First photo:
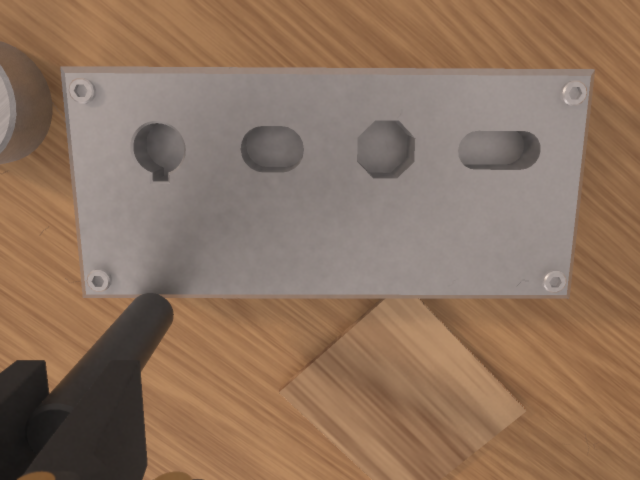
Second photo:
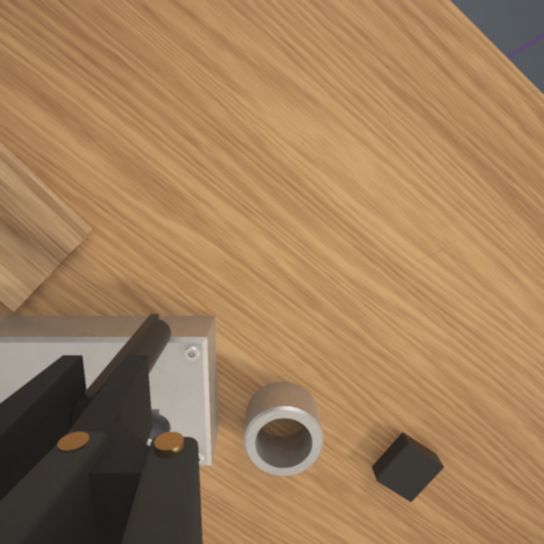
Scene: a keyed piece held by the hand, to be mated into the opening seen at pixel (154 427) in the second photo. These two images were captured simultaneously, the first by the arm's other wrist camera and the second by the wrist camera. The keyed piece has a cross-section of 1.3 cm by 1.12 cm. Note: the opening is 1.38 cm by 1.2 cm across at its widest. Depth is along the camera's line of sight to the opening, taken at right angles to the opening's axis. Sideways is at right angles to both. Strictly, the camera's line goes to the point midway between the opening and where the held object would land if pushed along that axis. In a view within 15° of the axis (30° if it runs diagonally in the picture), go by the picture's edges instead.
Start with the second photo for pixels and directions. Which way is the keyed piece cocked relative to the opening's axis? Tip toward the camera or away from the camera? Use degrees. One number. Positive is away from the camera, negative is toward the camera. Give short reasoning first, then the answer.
If it were straight, the keyed piece would be seen about 27° from end-on
It's seen about 27° from end-on
Its rear end leans 27 - 27 = 0°
Answer: 0
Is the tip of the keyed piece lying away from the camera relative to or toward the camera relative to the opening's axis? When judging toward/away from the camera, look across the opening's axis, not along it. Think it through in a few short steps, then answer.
The second photo: tip at (156, 332), opening at (154, 427)
The first photo: tip at (152, 313), opening at (158, 149)
Let g be the gap along the axis, d the offset away from the second photo's camera, and s the offset to the right in the second photo
s ≈ -16.7 mm
In the second photo it looks -30.1 mm out along the axis: 0.61 g + 0.79 d + 0.06 s = -30.1
In the first photo it looks 15.7 mm out along the axis: 0.27 g - 0.7 d + 0.66 s = 15.7
Solving: g = 1.2 mm, d = -37.7 mm
Answer: Toward
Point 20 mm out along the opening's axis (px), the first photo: (132, 157)
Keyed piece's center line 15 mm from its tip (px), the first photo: (134, 336)
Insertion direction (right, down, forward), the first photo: [-0.01, -0.24, 0.97]
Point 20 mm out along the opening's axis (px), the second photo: (138, 463)
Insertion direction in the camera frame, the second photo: [-0.01, -0.24, 0.97]
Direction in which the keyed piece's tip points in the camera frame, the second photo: [-0.01, -0.24, 0.97]
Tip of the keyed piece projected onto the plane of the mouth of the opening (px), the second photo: (157, 331)
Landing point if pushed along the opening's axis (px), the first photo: (153, 311)
